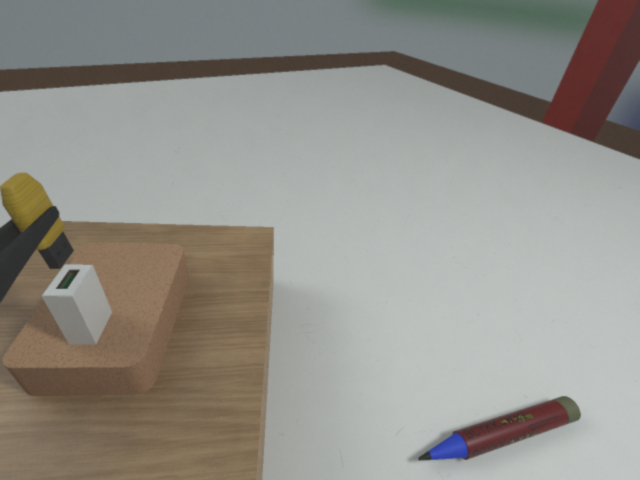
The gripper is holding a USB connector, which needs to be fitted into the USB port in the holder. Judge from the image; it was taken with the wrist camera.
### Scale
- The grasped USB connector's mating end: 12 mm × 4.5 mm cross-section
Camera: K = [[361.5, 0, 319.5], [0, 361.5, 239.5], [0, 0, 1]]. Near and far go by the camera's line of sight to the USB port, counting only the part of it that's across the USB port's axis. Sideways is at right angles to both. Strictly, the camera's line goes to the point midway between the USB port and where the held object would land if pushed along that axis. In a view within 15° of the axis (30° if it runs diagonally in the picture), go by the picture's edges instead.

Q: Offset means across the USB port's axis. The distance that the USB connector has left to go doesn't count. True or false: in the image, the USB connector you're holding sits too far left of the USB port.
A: False
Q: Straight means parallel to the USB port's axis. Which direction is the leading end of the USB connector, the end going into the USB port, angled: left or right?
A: right
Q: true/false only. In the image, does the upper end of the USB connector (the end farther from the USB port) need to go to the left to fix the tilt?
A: false
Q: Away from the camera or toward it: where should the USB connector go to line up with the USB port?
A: Toward it
